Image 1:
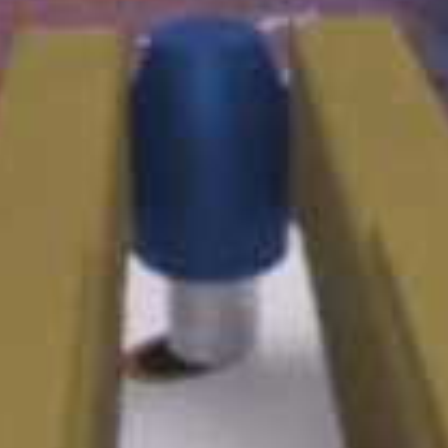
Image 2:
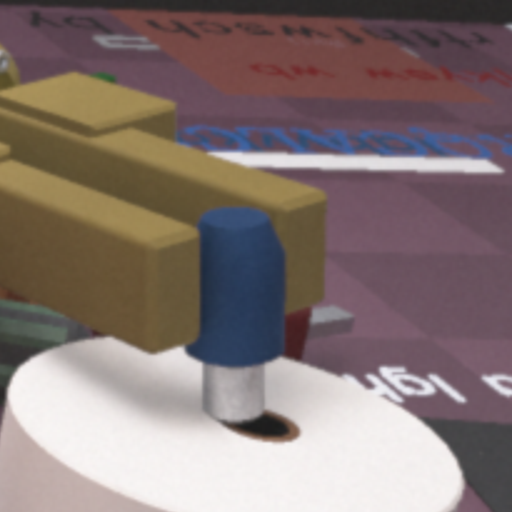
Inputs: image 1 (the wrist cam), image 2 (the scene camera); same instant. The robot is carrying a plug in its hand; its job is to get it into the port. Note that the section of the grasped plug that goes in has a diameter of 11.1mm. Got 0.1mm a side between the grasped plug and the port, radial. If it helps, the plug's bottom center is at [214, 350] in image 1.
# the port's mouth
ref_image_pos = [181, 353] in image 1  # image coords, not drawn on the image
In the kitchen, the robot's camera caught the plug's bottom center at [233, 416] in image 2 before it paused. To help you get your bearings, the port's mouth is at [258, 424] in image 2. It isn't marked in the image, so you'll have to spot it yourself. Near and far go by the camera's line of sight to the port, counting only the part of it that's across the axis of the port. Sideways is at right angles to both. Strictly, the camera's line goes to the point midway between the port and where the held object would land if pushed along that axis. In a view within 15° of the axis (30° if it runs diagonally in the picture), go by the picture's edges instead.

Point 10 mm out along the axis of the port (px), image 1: [165, 279]
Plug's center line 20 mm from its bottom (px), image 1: [210, 200]
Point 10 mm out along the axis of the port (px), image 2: [270, 376]
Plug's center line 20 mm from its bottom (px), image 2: [233, 318]
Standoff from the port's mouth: 1 mm
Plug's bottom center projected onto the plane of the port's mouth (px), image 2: [232, 420]
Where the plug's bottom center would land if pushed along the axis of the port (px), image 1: [215, 357]
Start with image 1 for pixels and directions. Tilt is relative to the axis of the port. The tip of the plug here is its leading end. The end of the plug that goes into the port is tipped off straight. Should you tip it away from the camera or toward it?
toward
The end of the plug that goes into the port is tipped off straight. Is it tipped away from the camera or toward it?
away
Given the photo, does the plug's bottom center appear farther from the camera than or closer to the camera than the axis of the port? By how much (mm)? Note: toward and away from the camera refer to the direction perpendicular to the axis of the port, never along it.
3 mm closer
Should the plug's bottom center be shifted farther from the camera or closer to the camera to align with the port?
Farther
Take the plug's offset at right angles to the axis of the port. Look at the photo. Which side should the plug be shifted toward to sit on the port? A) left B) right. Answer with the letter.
A
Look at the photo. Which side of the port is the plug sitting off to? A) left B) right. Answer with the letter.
B
